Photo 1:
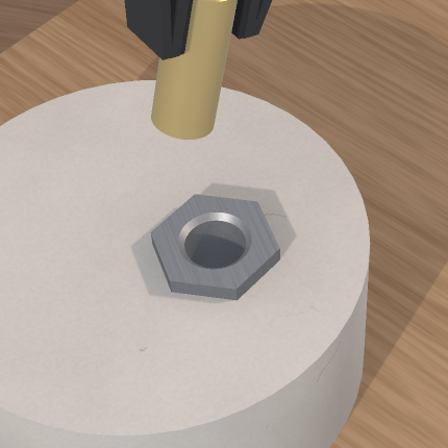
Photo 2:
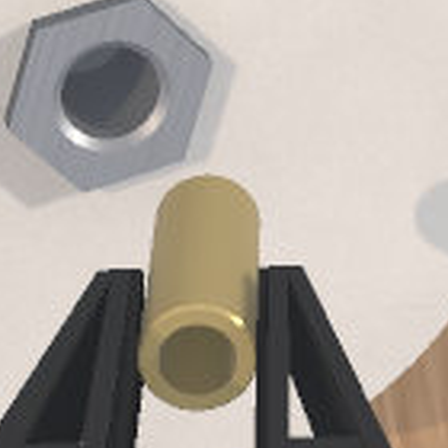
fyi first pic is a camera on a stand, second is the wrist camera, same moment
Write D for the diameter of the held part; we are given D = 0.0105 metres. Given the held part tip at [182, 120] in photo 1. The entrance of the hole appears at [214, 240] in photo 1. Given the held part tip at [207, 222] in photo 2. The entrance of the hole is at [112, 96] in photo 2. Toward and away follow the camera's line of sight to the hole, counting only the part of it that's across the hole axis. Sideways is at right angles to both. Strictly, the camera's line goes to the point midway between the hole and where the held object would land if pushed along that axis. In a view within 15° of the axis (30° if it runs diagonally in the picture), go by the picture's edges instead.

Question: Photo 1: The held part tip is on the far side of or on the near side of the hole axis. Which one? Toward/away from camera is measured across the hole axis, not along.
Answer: near side
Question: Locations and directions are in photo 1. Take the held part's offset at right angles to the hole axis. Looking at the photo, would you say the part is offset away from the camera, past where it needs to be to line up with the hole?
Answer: No
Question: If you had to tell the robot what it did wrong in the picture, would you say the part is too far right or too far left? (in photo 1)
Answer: I'd say it's too far left.
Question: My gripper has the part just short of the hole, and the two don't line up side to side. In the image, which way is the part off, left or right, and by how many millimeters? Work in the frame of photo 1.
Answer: Left, 3.4 mm
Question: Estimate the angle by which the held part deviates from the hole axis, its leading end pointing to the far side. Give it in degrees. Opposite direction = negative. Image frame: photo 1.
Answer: -8
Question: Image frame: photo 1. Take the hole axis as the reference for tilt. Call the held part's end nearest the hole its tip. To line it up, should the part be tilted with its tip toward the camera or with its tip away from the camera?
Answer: Tilt it 8° with its tip away from the camera.
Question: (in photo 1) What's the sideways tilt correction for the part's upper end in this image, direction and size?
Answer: Left, 13°
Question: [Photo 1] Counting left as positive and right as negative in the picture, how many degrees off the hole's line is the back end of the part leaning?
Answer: -13°
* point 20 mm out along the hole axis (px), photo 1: [207, 167]
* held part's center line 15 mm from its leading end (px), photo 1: [195, 43]
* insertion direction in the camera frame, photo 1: [0.01, 0.59, 0.80]
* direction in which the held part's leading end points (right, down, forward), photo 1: [-0.19, 0.71, 0.68]
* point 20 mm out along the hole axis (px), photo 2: [146, 167]
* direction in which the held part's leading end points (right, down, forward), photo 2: [-0.05, -0.28, 0.96]
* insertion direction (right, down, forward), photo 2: [-0.31, -0.27, 0.91]
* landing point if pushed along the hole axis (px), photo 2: [142, 98]
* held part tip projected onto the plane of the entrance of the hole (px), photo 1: [197, 247]
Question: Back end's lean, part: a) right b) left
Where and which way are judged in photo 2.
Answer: b
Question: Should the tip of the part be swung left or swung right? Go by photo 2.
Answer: It should be swung left.
